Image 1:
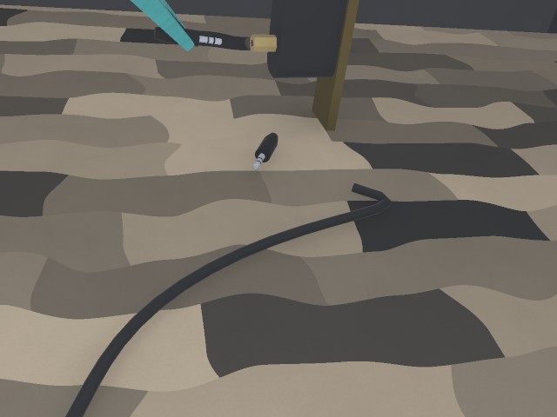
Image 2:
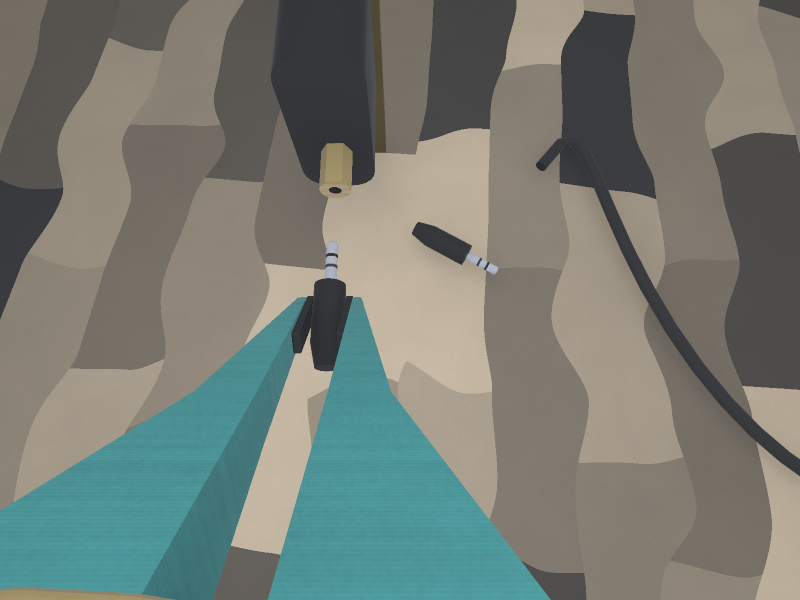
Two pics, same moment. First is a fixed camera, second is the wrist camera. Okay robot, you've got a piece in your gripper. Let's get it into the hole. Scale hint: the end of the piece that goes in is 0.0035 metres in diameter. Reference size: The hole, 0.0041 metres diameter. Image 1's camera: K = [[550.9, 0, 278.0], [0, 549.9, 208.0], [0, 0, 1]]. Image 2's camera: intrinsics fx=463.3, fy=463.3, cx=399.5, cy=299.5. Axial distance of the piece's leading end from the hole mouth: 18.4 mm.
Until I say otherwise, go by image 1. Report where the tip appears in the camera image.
(221, 41)
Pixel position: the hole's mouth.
(252, 43)
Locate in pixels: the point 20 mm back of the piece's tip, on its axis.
(187, 37)
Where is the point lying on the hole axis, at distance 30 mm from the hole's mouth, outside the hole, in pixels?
(201, 42)
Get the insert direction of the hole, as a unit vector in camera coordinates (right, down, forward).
[0.96, -0.08, 0.28]
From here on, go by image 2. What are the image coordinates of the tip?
(332, 243)
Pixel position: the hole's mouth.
(335, 190)
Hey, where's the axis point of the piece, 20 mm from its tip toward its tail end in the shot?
(329, 304)
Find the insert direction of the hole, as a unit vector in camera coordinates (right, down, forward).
[0.00, -0.96, 0.30]
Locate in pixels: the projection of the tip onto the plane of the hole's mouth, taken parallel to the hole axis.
(335, 189)
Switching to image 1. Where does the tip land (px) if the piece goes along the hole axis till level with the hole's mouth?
(252, 42)
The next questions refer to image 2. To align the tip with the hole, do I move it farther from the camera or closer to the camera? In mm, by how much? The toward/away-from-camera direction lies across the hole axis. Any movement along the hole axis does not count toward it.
0.7 mm farther
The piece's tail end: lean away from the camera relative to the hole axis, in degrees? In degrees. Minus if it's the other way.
-8
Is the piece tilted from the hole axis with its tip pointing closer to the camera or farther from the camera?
Farther
